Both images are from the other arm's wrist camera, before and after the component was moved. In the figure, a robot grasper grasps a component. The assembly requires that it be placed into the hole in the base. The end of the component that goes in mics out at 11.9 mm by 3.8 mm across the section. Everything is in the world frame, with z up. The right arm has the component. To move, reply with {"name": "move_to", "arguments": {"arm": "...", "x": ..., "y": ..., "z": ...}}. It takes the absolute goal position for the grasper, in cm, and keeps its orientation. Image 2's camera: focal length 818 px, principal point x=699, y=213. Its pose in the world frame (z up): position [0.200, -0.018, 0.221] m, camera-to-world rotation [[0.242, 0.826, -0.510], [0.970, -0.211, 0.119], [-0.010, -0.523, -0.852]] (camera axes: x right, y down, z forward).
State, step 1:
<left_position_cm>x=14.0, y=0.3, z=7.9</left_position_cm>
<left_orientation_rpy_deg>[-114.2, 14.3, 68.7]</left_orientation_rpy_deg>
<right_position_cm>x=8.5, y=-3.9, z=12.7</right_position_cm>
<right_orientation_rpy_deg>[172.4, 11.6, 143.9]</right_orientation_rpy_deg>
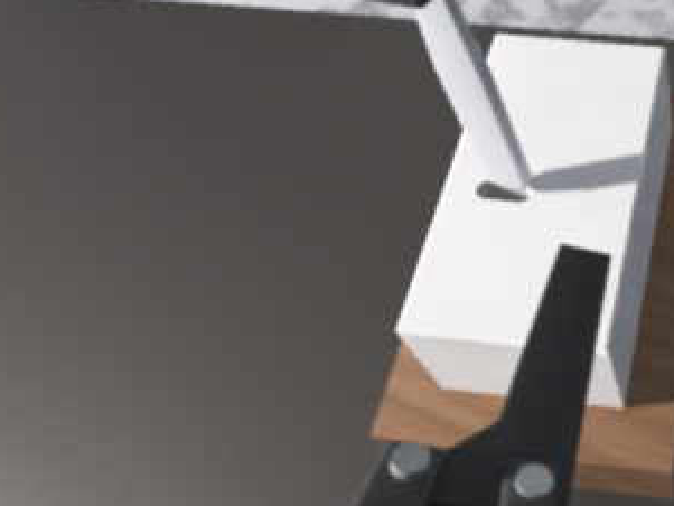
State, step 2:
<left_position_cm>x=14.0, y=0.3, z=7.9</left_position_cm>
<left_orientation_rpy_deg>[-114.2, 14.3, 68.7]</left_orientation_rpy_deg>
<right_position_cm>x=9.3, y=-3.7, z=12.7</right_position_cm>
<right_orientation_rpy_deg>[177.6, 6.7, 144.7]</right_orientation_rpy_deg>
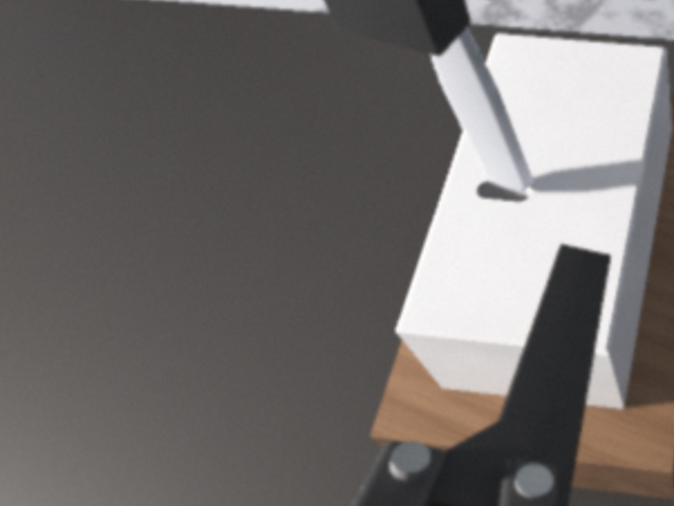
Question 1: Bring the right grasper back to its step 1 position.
{"name": "move_to", "arguments": {"arm": "right", "x": 8.5, "y": -3.9, "z": 12.7}}
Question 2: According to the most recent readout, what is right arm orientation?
[177.6, 6.7, 144.7]
